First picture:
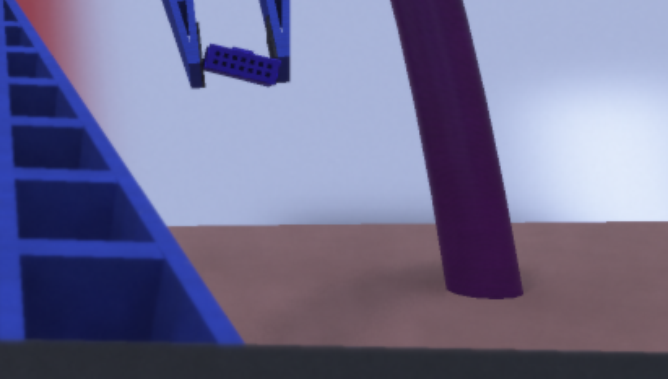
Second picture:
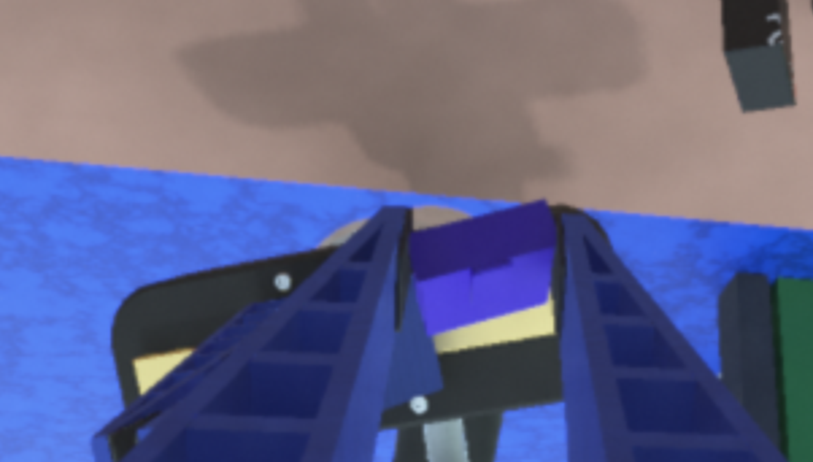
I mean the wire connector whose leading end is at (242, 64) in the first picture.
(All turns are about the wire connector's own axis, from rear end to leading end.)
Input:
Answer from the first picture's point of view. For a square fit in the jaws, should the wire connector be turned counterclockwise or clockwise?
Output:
Counterclockwise
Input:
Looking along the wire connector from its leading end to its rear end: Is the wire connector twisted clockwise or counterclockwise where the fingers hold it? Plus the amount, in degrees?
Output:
Clockwise, 18.8 deg
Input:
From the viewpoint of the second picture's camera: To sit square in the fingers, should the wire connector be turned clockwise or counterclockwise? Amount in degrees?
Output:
Clockwise, 18.8 deg
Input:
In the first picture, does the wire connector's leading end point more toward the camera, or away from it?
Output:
Toward
